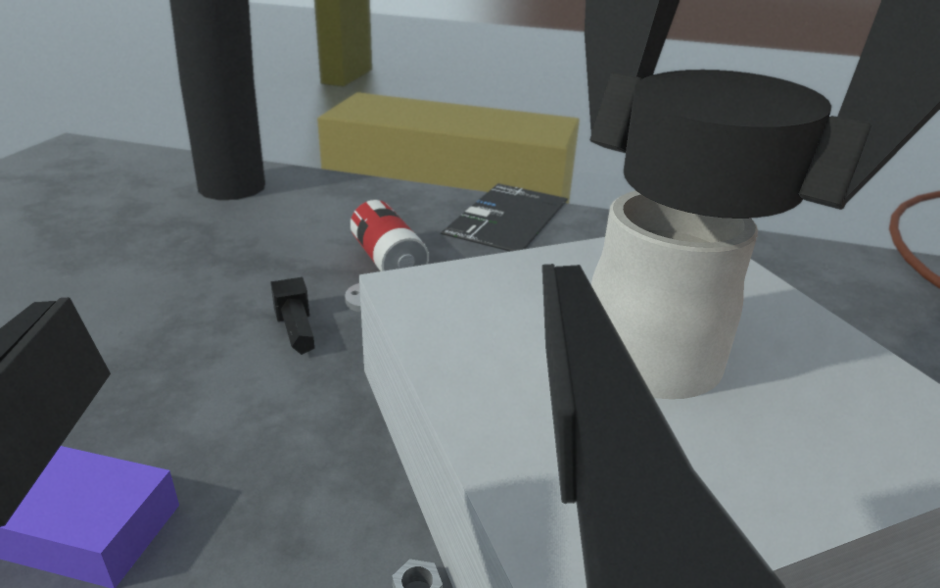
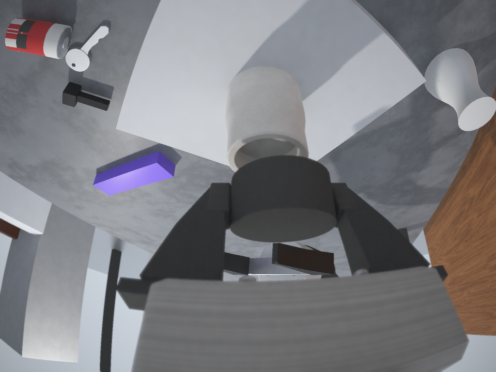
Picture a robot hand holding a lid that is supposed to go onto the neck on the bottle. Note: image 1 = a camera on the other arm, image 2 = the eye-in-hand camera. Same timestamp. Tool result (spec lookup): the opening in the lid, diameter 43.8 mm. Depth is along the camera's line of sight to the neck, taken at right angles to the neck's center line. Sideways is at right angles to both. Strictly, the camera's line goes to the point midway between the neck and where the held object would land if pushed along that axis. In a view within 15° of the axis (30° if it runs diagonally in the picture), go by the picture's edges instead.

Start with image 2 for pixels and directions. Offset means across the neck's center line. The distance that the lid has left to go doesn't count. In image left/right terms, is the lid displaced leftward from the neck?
No
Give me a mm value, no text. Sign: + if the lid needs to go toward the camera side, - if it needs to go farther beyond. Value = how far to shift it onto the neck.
1.4
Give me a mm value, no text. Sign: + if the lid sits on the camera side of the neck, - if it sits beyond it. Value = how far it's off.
-1.4
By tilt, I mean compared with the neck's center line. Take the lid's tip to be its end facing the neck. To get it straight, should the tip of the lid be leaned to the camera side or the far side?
Lean it 3° to the far side.
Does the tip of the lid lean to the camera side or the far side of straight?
It leans to the camera side, by 3°.
